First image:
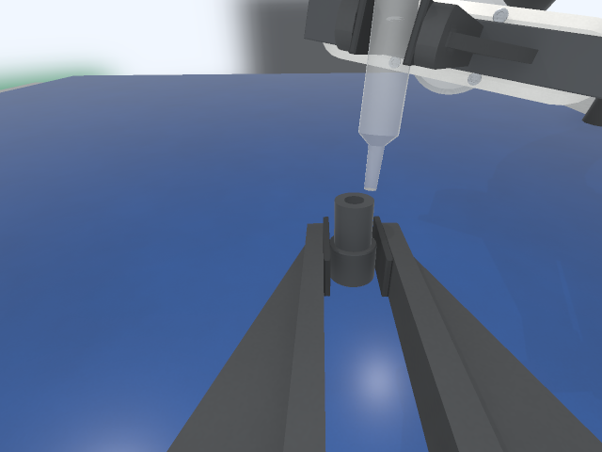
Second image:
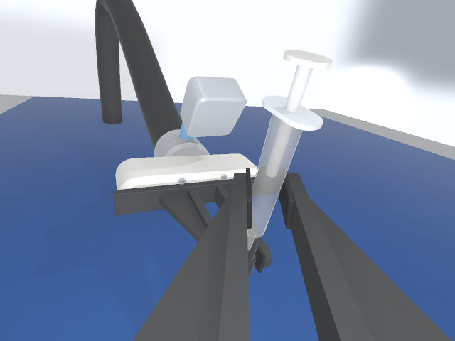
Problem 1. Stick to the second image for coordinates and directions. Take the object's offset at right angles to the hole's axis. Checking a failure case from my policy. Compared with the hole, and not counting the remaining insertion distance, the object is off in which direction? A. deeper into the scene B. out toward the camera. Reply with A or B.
B
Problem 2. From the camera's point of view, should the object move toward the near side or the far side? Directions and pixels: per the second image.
Toward the far side.
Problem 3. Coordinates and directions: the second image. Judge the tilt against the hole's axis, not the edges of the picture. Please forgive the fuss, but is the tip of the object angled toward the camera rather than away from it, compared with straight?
No
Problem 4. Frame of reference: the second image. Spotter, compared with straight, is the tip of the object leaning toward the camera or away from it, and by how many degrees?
Away from the camera, 10°
